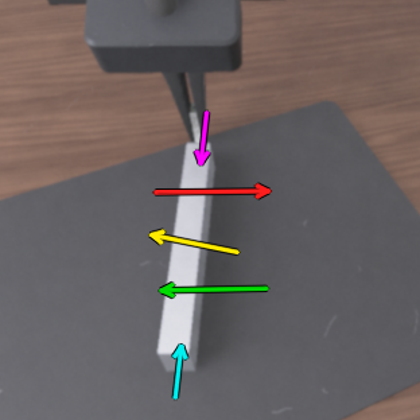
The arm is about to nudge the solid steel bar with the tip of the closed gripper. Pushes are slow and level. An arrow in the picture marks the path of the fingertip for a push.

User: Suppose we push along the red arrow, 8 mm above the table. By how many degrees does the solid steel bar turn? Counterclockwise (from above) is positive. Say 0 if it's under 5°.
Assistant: -38
